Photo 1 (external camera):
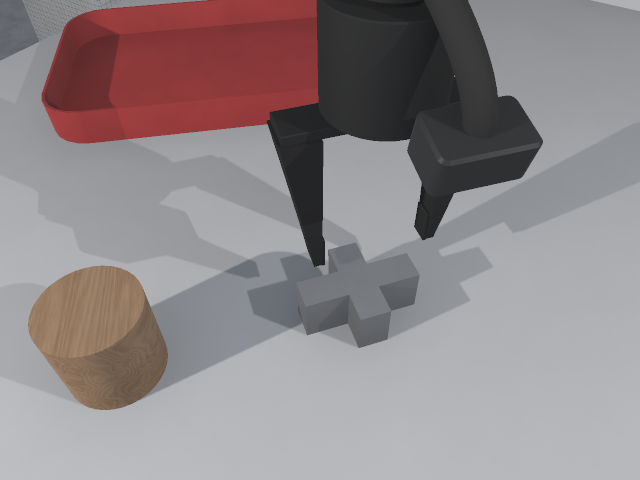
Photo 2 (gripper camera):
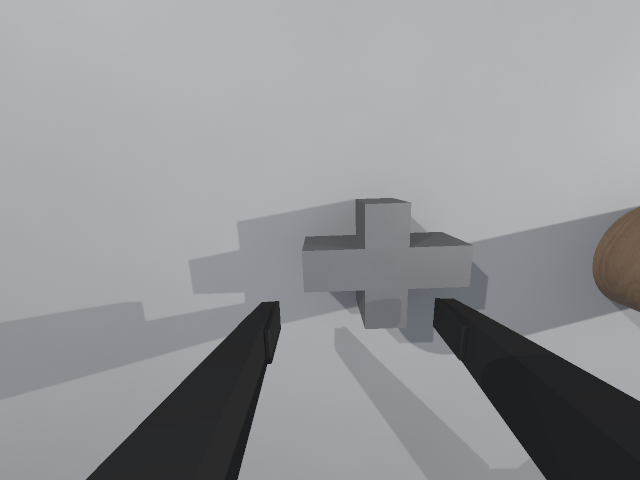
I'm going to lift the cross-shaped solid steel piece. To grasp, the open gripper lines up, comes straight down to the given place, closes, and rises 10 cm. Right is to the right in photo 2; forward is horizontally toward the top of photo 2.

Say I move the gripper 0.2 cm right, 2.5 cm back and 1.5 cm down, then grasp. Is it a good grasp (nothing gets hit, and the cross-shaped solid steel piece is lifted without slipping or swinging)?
No.
